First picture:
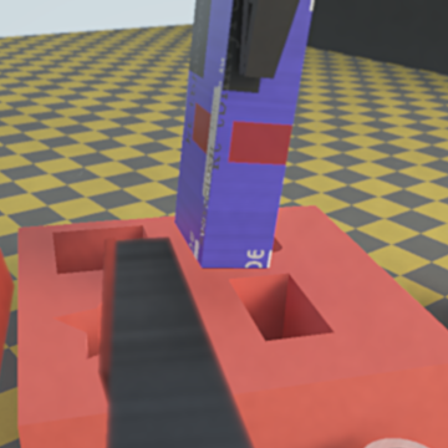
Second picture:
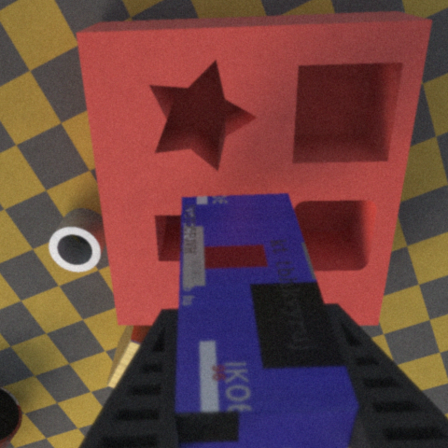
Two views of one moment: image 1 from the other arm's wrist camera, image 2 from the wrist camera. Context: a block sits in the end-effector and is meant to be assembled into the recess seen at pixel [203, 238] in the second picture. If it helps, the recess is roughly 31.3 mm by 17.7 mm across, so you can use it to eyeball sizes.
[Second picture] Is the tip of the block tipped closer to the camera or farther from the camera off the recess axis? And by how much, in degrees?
Closer, 5.9 degrees

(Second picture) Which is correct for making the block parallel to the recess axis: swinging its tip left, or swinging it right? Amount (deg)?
Right, 3.1 degrees

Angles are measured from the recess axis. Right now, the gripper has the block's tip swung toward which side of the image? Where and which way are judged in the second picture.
Left

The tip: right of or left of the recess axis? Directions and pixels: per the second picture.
Right

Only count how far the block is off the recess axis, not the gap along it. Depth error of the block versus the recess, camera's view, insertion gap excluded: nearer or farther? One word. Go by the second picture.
nearer

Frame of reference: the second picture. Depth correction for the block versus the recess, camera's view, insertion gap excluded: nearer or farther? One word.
farther
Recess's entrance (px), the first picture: x=278, y=304
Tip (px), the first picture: x=218, y=245
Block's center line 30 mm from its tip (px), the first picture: x=233, y=126
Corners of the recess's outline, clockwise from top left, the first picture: x=228, y=279, x=288, y=273, x=334, y=332, x=265, y=341
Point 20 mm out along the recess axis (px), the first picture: x=284, y=233
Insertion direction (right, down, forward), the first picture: [-0.03, 0.87, 0.50]
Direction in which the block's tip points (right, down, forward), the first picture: [-0.11, 0.90, 0.43]
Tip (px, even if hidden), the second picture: x=234, y=219
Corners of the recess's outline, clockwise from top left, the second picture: x=154, y=215, x=250, y=213, x=249, y=260, x=158, y=261
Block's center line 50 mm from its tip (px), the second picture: x=251, y=344
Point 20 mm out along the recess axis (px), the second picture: x=200, y=270
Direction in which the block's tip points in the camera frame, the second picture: [-0.01, -0.57, 0.82]
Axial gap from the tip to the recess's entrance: 13 mm
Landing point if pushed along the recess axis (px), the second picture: x=233, y=200
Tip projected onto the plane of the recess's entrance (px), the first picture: x=216, y=290
